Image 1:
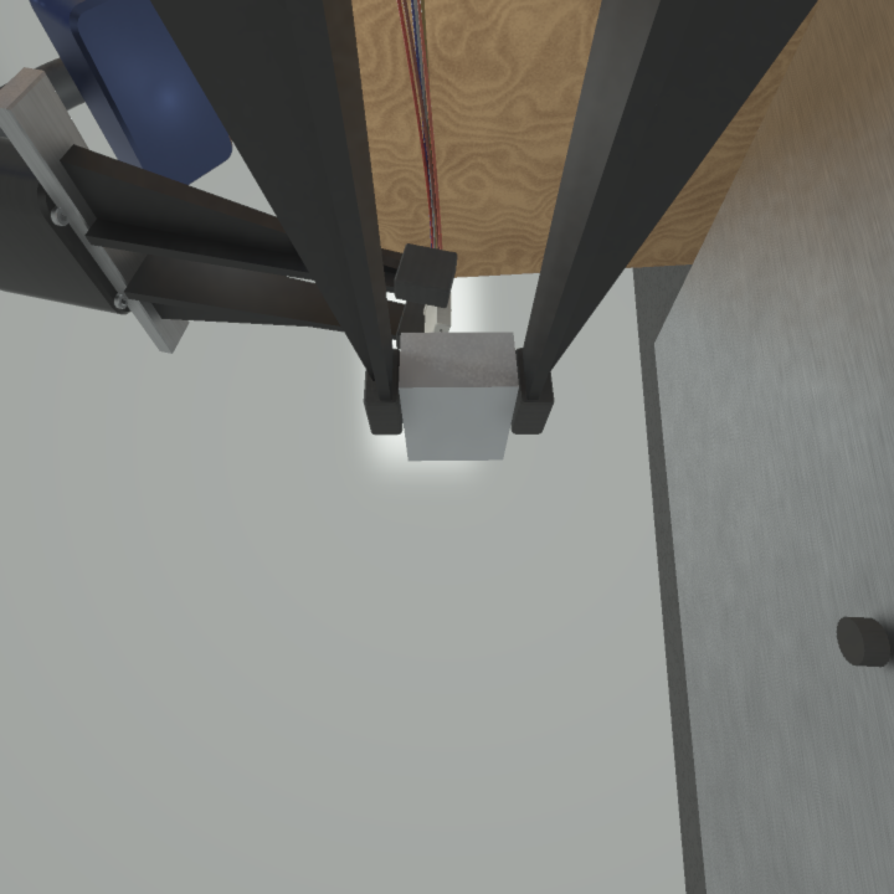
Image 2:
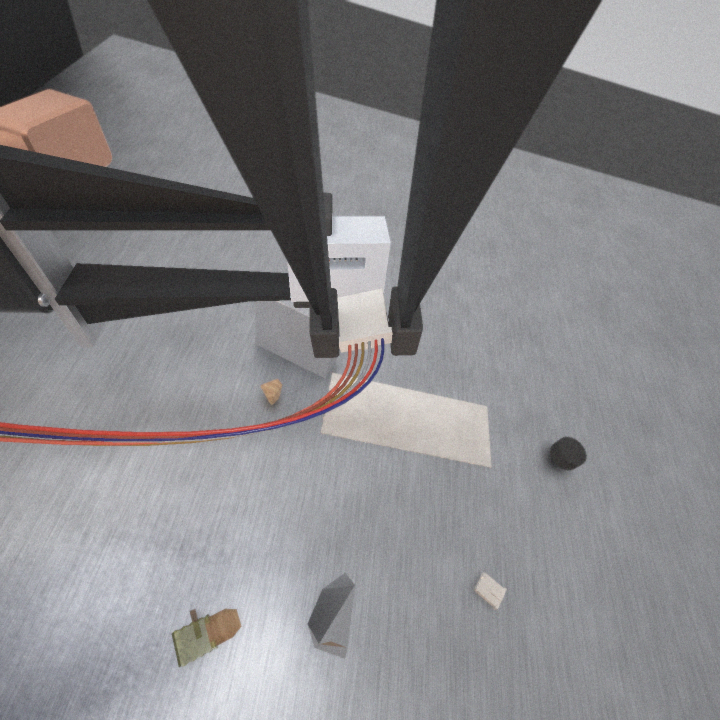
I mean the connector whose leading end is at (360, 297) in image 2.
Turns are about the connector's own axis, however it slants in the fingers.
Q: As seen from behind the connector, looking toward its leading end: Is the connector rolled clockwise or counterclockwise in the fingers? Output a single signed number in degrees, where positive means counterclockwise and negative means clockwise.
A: +11.7
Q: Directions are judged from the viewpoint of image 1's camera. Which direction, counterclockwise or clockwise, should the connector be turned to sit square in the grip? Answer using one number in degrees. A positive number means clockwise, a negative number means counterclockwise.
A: -11.7
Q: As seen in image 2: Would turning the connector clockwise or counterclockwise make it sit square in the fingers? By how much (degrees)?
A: Clockwise, 11.7°
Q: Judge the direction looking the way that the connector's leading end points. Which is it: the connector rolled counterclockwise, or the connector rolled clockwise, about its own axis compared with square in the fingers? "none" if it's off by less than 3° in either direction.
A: Counterclockwise
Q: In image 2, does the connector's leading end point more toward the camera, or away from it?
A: Away
